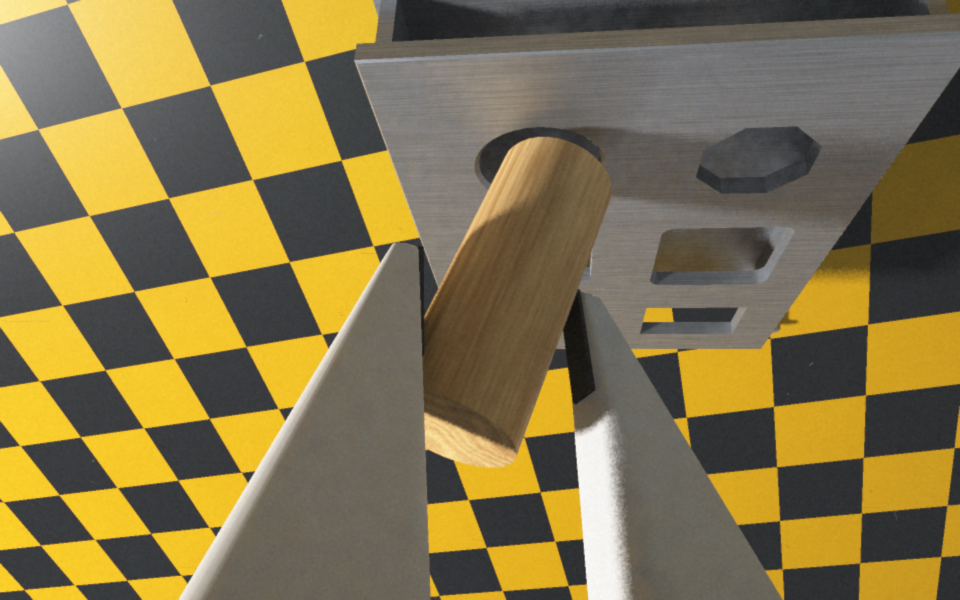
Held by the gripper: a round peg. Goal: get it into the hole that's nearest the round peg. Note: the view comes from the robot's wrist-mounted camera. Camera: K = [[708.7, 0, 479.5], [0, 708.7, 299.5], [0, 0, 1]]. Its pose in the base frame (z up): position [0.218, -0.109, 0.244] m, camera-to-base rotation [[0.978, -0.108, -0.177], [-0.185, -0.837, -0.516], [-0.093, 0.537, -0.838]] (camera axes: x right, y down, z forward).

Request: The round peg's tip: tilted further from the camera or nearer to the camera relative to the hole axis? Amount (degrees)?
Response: Further, 12°

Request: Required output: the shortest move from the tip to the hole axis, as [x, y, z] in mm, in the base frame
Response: [-3.7, -3.3, -2.4]

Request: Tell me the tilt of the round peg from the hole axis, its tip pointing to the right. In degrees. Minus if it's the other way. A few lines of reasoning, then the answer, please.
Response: Tip at [556, 182]
50 mm back along its center line: [462, 398]
If it were straight, that would be at [557, 436]
The difference has a component of 92.7 px to the left
At about 6.22 px/mm, that's 92.7 / 6.22 = 14.9 mm
Its rear end leans asin(14.9 / 50) = 17° that way, so its tip points to the right
=> 17

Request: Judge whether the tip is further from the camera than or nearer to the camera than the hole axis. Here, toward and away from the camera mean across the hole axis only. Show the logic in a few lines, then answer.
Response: Tip at [556, 182], hole at [539, 168]
Gap along the axis ≈ 6.4 mm
Pushed straight in, it lands at [555, 155]
Its miss has a component of 13.2 px nearer to the camera
Scale that way ≈ 2.95 px/mm
Offset = 13.2 / 2.95 = 4.5 mm
=> Nearer

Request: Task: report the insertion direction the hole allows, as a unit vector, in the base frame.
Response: [0.06, 0.54, -0.84]

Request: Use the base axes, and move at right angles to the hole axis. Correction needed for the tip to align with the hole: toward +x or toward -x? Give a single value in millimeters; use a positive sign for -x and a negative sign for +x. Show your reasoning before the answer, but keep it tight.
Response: Move to the right ≈ -3.2 mm, along [0.99, -0.14, -0.01]
Move further from the camera ≈ 4.5 mm, along [-0.12, -0.83, -0.54]
x: -3.2 × 0.99 + 4.5 × -0.12 = -3.7 mm
=> 3.7
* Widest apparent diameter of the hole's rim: 122 px
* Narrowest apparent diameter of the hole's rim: 71 px
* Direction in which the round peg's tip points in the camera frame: [0.35, -0.77, 0.54]
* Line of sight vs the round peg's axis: 46°
